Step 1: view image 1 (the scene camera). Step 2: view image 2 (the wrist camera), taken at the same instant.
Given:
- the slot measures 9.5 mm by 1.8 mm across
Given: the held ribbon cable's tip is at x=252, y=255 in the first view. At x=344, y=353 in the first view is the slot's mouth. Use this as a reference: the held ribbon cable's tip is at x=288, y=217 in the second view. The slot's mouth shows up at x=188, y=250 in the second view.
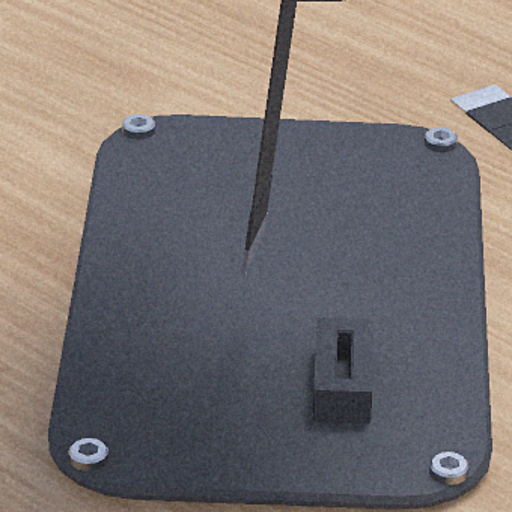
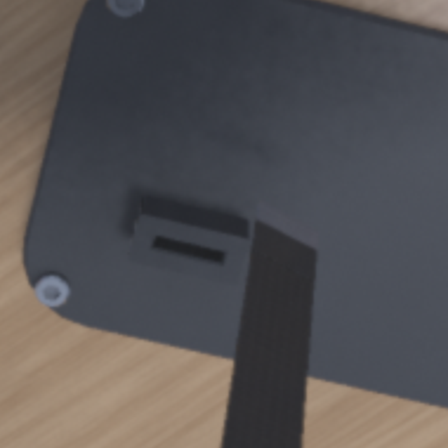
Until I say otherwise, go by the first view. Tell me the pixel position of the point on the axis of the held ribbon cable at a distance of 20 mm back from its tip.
x=270, y=129

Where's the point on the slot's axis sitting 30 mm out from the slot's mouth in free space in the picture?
x=354, y=151

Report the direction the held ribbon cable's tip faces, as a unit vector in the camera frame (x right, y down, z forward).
[-0.15, 0.77, 0.62]

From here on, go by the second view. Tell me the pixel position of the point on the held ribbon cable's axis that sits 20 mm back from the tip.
x=276, y=324

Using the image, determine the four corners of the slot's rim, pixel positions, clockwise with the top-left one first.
x=155, y=236, x=225, y=252, x=222, y=264, x=152, y=248

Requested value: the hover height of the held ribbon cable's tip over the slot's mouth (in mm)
7.3

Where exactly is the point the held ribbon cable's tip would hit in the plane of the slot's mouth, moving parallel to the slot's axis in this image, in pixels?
x=286, y=187

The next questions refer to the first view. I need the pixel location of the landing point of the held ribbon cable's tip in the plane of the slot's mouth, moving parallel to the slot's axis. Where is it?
x=251, y=302

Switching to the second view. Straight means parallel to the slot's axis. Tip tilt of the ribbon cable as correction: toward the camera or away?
As correction, the tip should be tilted 4° away from the camera.

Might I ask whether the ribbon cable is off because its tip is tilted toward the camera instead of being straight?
Yes

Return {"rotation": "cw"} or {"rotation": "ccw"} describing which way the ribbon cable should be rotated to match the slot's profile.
{"rotation": "ccw"}

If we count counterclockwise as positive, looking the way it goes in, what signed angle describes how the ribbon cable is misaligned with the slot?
-13°

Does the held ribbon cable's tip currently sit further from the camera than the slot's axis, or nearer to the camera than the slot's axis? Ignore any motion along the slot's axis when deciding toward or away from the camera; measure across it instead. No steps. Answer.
nearer

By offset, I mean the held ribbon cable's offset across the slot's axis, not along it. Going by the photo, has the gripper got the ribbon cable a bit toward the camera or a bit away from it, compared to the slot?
A bit toward the camera, 9.2 mm.

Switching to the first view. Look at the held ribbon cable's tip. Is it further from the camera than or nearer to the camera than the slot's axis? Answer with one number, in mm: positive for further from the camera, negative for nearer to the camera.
10.2

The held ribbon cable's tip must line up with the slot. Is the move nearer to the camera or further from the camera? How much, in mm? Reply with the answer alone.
10.2 mm nearer
